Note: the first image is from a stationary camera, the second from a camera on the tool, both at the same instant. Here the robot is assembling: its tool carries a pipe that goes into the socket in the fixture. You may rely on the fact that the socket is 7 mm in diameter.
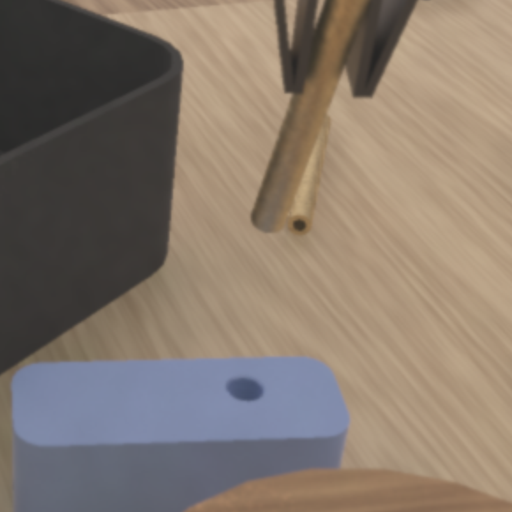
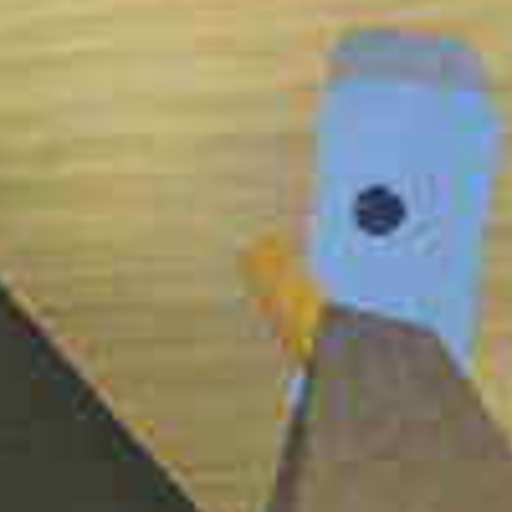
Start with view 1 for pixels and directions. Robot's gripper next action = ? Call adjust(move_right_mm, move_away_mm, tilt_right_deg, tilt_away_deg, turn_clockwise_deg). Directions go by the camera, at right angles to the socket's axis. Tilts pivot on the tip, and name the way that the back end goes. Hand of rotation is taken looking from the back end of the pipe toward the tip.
adjust(0.3, -13.8, -8, 15, 0)
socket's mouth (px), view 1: (245, 387)
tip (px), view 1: (267, 219)
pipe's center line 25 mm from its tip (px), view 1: (301, 126)
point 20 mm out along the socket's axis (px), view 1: (256, 306)
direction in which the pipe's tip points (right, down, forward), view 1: [-0.13, 0.63, 0.77]
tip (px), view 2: (265, 262)
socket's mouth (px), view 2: (378, 212)
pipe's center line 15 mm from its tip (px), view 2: (296, 308)
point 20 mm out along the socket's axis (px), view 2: (376, 268)
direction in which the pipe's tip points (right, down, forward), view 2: [-0.27, -0.21, 0.94]
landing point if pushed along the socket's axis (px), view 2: (282, 176)
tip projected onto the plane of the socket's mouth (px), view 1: (250, 344)
